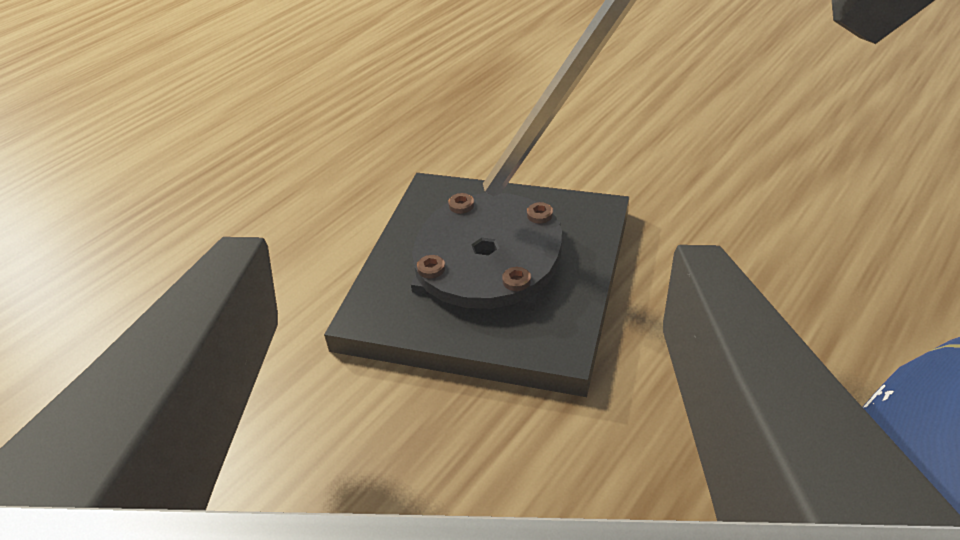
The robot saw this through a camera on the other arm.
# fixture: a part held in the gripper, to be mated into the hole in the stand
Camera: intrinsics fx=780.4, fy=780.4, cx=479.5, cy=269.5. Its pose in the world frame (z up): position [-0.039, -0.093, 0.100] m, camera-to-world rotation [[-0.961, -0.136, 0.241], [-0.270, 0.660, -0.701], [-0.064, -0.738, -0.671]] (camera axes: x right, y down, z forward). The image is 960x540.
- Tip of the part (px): (491, 189)
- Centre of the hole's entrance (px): (485, 246)
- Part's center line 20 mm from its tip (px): (544, 111)
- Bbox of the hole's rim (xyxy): [473, 239, 496, 253]
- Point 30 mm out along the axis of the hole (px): (473, 98)
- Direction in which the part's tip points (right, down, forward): [-0.42, 0.56, 0.71]
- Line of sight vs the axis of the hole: 50°
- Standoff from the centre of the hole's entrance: 7 mm
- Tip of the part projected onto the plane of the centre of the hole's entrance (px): (493, 219)
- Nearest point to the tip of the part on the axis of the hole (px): (482, 215)

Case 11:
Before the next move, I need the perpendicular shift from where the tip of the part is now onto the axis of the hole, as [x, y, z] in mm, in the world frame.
[-0.5, 7.6, 0.0]

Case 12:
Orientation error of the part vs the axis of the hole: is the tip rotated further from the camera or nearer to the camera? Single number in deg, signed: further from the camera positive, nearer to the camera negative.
11

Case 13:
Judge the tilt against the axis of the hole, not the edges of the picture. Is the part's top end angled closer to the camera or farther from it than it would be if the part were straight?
It's angled closer to the camera.

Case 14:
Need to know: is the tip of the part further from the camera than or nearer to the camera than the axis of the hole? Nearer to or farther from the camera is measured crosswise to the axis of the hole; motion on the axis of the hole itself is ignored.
Further

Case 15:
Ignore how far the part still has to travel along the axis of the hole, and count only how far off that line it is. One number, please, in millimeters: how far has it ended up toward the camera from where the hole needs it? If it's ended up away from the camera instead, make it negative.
-7 mm

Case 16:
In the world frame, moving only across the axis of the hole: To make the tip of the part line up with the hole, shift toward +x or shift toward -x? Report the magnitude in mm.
1 mm -x

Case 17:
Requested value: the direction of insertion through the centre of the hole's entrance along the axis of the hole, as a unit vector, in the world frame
[0.00, 0.00, -1.00]

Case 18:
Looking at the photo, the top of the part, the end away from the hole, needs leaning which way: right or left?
left

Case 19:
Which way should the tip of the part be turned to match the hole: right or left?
Right

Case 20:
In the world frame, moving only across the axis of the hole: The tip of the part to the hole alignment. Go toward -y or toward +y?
+y
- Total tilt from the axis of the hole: 30°
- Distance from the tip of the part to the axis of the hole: 8 mm
